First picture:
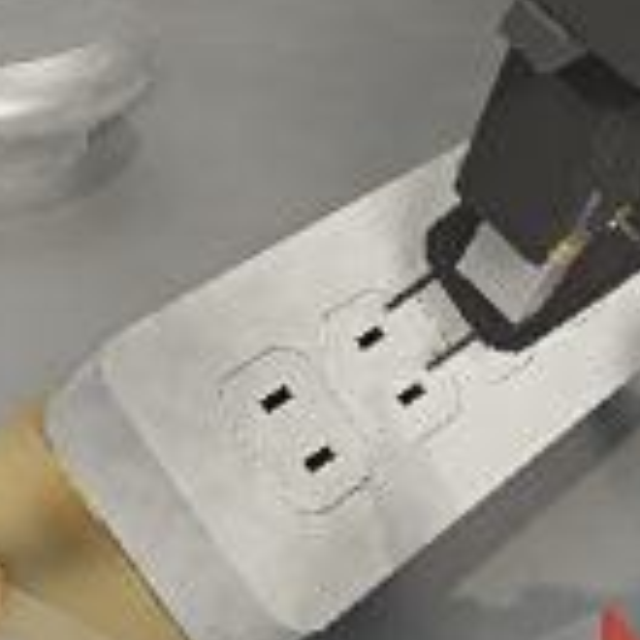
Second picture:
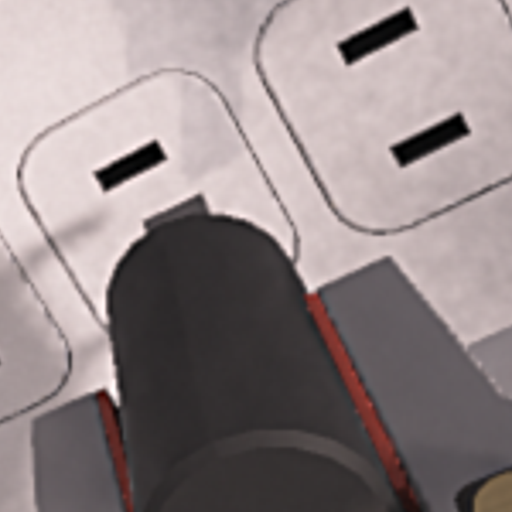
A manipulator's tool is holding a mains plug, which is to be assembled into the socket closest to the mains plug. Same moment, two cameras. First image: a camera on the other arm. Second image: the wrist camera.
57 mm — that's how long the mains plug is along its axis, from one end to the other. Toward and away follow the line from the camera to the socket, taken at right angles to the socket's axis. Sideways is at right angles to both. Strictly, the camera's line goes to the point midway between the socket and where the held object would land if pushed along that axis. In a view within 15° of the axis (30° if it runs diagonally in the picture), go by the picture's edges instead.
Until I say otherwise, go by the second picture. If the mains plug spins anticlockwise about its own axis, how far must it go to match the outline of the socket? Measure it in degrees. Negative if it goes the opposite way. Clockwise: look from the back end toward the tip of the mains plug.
1
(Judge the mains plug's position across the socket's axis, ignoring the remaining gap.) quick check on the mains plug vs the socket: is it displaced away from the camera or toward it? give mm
away from the camera, 1.3 mm
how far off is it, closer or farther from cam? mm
farther, 1.3 mm
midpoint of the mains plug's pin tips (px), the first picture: (415,333)
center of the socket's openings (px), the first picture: (391,366)
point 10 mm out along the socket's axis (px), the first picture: (422,342)
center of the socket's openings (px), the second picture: (158,214)
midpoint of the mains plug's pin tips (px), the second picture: (203,262)
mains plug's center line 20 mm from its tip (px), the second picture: (230,352)
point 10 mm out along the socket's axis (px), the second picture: (167,250)
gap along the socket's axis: 12.4 mm
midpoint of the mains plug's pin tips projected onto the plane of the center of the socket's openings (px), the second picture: (189,217)
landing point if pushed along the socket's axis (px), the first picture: (376,363)
